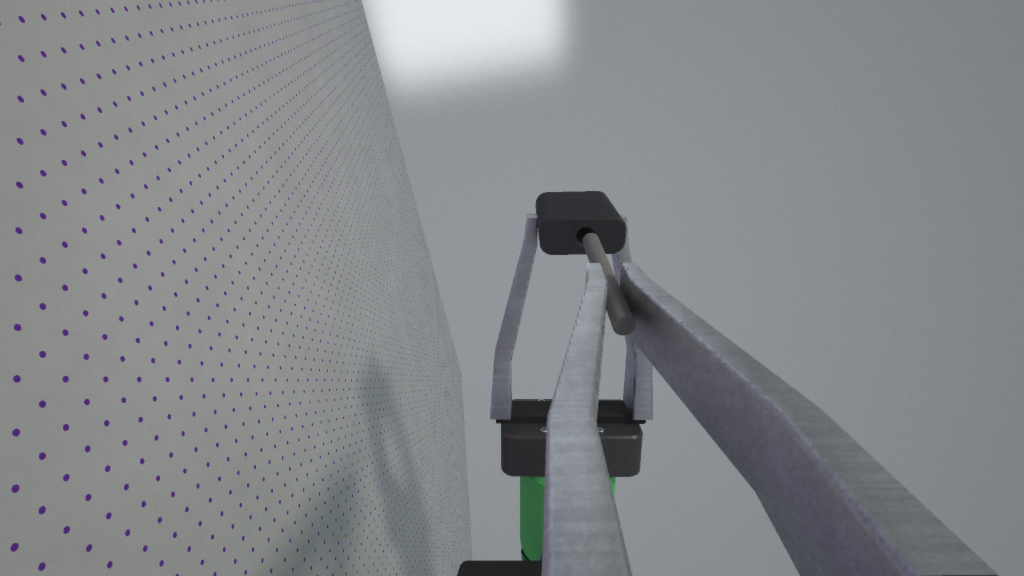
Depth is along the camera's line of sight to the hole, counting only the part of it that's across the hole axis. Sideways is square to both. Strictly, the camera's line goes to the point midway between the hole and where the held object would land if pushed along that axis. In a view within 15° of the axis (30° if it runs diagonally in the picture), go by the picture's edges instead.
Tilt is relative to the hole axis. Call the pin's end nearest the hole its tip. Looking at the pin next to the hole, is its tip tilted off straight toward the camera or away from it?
Its tip is tilted off toward the camera.

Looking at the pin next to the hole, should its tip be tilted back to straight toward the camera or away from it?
Its tip should be tilted back away from the camera.

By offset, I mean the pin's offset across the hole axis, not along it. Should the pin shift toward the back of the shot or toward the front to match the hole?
Toward the back

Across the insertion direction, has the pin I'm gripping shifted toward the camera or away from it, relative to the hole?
It has shifted toward the camera.

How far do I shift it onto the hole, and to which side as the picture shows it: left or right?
1.6 mm to the left

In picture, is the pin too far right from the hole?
Yes
